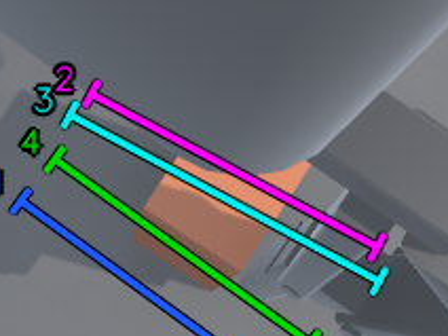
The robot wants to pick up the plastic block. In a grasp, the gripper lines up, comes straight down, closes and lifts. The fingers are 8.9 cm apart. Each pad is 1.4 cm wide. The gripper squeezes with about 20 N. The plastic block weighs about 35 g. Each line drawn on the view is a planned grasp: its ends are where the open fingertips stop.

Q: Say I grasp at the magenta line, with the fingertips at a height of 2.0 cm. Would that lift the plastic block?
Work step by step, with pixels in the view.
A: Open fingertips: (91, 94) and (377, 247)
Way in: clear.
The fingers overlap it by 2.1 cm from their tips.
Width at the pads: 2.8 cm
Once gripped, the pads press on it head-on.
Weight: about 35 g
Center of mass: (214, 203), 1.3 cm horizontally from the middle of where it's gripped
The pads can hold that.
Answer: Yes.
